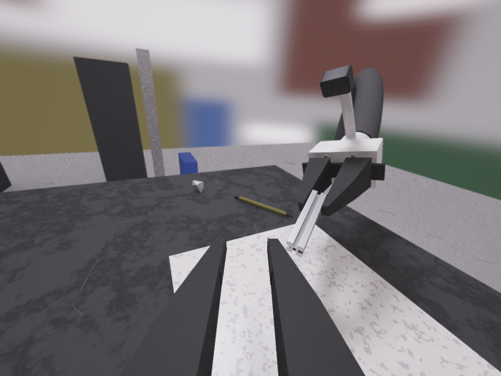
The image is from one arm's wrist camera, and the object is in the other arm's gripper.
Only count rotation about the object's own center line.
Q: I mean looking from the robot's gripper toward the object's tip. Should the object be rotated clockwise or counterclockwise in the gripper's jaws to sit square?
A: clockwise
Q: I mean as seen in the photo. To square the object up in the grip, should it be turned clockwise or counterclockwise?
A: counterclockwise
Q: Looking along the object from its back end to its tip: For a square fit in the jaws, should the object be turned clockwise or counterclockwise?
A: clockwise
